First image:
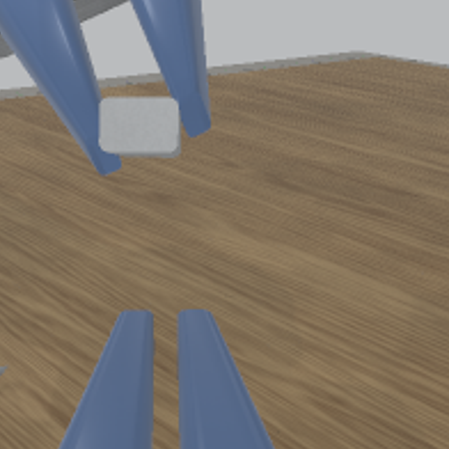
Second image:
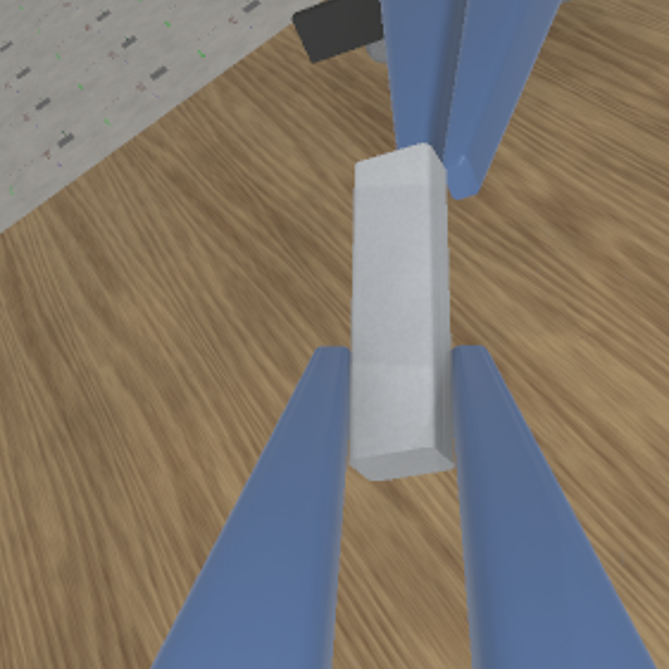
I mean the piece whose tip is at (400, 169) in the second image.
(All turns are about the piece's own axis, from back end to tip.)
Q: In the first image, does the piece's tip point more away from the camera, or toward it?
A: Toward

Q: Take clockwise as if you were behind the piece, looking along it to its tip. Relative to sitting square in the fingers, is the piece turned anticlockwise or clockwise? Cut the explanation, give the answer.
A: Anticlockwise

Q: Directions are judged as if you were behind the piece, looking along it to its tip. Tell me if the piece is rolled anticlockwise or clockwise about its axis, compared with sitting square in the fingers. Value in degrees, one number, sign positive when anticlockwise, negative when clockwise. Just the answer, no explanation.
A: 24

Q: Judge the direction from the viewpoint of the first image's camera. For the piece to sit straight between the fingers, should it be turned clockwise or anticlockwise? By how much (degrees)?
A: 24° anticlockwise
